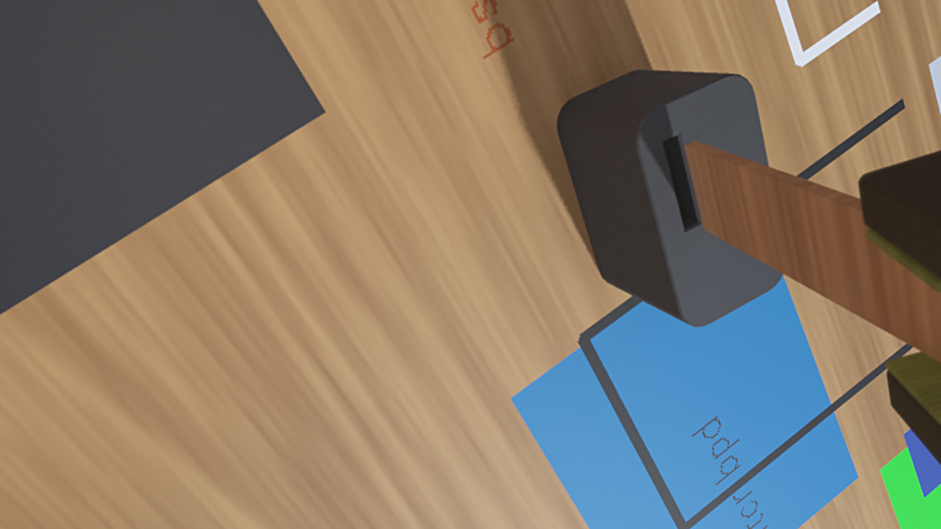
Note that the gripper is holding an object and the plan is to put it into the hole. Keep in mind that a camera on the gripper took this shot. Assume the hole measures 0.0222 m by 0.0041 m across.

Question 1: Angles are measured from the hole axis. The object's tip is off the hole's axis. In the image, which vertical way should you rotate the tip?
Down

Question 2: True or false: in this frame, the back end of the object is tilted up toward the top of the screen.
False

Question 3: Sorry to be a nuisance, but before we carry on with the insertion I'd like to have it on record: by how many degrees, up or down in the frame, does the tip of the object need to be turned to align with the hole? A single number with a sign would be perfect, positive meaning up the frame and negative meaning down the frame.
-6°

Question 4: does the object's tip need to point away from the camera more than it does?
no
